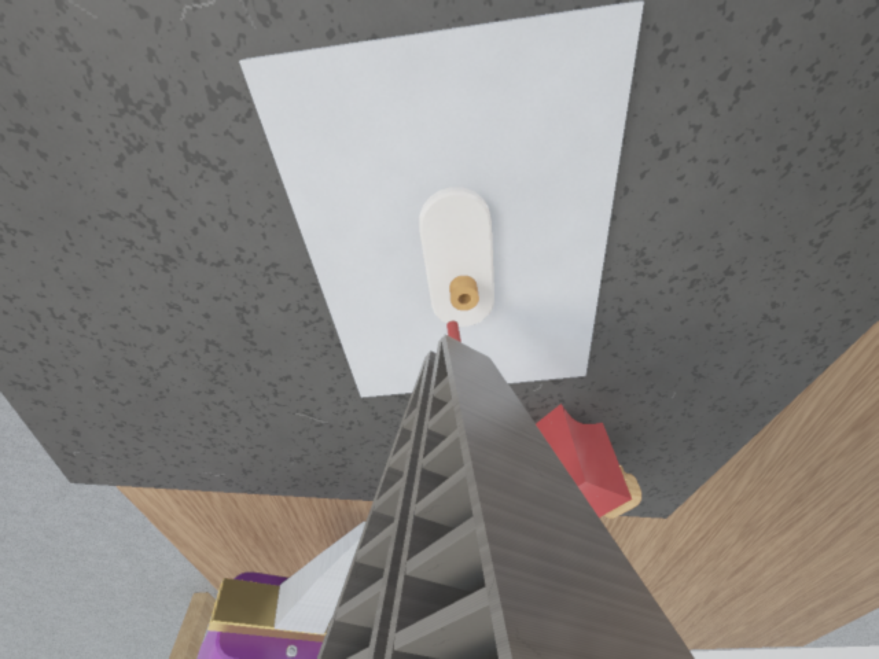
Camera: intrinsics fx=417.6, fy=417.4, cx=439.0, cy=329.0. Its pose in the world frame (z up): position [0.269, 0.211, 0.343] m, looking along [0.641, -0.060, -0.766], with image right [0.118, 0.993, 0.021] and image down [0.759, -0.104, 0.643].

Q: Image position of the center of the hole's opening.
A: (464, 299)
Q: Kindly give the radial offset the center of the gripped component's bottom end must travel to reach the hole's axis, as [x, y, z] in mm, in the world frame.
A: [-1.4, 5.0, 0.0]
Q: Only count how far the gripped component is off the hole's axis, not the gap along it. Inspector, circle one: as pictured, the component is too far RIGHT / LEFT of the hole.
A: Left
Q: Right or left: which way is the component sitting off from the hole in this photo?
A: left
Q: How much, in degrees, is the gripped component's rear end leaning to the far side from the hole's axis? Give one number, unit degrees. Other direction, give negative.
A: 2
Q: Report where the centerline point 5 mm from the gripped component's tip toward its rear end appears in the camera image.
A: (453, 334)
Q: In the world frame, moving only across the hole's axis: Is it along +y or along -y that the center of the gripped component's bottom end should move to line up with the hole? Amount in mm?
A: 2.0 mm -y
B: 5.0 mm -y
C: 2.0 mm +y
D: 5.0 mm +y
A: D
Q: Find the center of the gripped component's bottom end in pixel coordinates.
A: (452, 324)
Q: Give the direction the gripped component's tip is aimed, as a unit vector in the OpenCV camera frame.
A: [-0.08, -0.67, 0.74]
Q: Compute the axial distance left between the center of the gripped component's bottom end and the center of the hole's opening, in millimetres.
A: 11.4
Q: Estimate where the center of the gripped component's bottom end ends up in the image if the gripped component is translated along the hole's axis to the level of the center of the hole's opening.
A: (450, 304)
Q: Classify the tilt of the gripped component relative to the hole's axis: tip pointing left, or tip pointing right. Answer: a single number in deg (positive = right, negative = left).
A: -3
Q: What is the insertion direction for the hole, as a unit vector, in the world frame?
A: [0.00, 0.00, -1.00]
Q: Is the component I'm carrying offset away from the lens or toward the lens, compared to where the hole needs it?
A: It's offset away from the lens.
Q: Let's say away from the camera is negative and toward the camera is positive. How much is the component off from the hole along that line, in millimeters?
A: -1.5 mm
